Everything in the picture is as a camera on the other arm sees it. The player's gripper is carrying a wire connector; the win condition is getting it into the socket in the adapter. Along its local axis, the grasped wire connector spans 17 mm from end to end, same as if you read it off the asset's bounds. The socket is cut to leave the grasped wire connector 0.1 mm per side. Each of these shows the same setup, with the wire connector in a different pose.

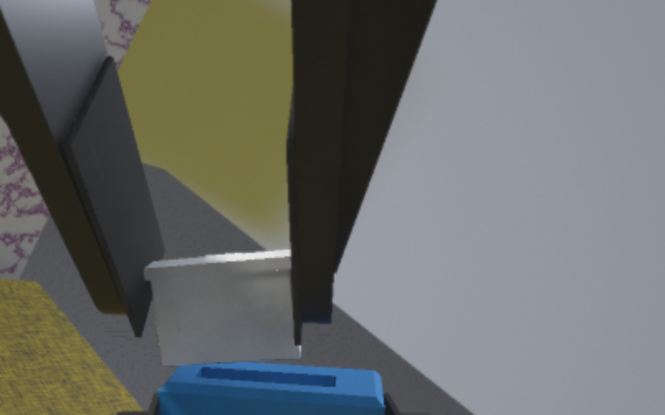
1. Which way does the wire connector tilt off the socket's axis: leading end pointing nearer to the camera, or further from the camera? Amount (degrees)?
further, 2°
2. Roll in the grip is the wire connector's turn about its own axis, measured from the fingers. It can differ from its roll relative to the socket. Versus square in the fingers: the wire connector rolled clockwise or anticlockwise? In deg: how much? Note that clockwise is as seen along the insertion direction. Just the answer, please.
0°
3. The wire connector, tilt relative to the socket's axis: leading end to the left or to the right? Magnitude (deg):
right, 7°
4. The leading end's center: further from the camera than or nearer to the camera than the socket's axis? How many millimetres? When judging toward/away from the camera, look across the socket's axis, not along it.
further, 0.7 mm
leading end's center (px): (232, 357)
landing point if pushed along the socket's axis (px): (232, 374)
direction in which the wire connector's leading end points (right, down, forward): [0.11, 0.98, 0.19]

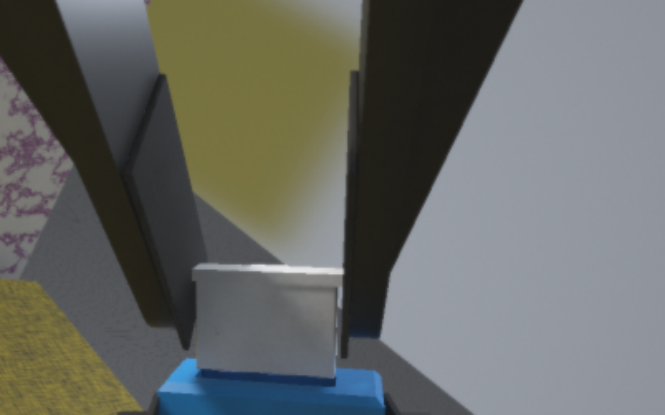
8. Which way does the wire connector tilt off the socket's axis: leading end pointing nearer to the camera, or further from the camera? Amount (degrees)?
0°
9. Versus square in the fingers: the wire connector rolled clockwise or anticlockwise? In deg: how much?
clockwise, 1°
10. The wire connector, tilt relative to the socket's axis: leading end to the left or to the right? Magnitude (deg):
0°
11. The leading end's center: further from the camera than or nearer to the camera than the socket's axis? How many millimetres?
further, 0.1 mm
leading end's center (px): (265, 369)
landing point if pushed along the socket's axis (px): (265, 376)
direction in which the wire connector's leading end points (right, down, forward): [0.00, 0.99, 0.15]

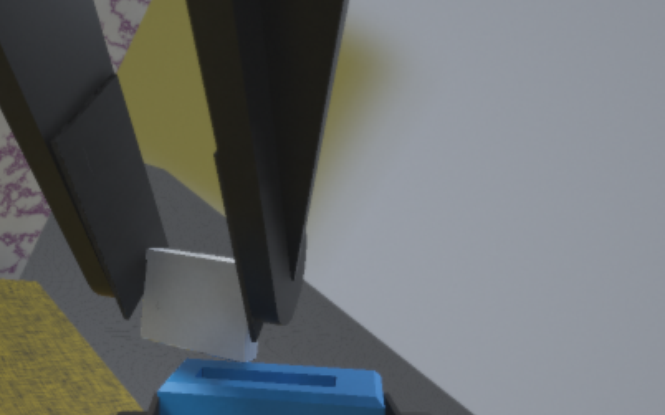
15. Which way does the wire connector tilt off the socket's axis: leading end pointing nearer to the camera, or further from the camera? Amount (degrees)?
nearer, 4°
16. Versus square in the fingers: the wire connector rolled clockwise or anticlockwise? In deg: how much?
clockwise, 11°
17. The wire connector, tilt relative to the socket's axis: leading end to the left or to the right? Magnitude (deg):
left, 6°
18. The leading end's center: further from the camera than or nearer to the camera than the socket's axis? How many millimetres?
further, 11.0 mm
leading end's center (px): (196, 348)
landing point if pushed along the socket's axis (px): (196, 355)
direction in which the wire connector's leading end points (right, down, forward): [-0.10, 0.99, 0.08]

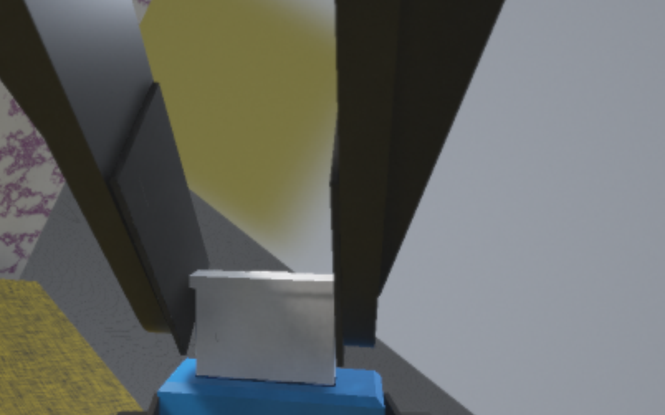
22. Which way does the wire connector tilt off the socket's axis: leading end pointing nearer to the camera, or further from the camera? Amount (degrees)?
0°
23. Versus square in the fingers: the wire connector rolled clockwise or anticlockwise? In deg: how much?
anticlockwise, 2°
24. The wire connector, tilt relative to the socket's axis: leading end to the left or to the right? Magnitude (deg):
0°
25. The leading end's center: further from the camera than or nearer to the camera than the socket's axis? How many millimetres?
nearer, 0.1 mm
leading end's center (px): (265, 375)
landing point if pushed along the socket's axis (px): (265, 376)
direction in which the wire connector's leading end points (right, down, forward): [0.00, 0.99, 0.16]

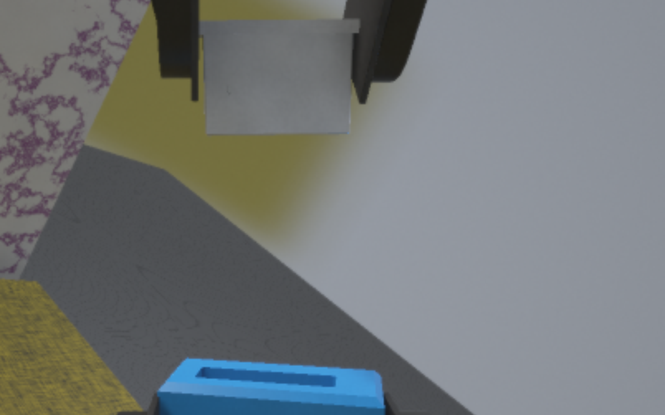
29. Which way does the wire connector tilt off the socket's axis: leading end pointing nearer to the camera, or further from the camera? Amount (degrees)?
further, 6°
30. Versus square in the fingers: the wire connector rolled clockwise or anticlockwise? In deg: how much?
clockwise, 3°
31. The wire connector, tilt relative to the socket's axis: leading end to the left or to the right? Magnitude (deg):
right, 1°
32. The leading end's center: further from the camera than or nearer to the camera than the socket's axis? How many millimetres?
further, 3.0 mm
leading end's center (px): (276, 134)
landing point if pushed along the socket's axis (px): (273, 370)
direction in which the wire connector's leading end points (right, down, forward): [0.01, 0.97, 0.25]

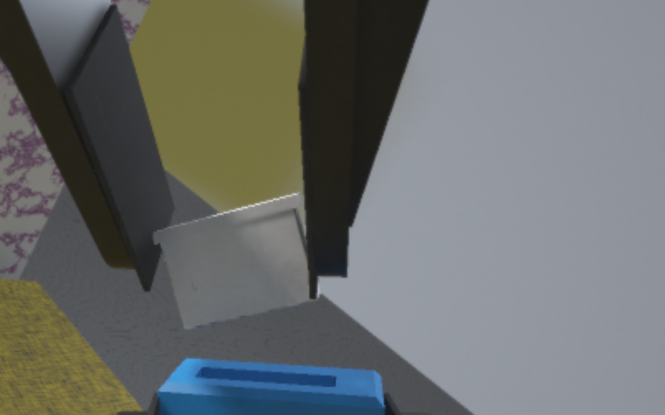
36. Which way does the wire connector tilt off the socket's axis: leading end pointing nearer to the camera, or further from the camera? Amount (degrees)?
nearer, 3°
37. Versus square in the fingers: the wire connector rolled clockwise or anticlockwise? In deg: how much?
0°
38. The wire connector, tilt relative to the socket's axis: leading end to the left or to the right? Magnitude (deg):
right, 15°
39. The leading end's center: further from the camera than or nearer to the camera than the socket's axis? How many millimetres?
further, 0.9 mm
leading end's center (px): (252, 312)
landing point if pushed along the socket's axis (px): (251, 374)
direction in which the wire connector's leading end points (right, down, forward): [0.26, 0.96, 0.10]

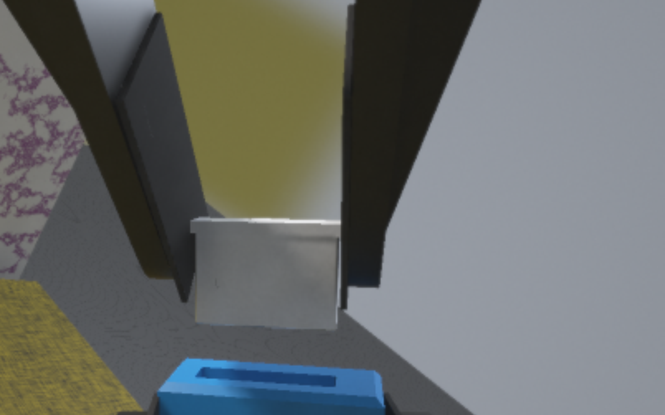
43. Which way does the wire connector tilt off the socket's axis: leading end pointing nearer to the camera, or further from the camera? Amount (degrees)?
0°
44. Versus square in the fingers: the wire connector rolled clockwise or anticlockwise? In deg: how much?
0°
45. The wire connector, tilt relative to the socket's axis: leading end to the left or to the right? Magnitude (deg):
0°
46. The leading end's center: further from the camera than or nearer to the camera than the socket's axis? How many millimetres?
0.0 mm
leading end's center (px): (266, 323)
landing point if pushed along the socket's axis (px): (265, 376)
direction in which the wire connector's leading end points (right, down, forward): [0.00, 0.99, 0.15]
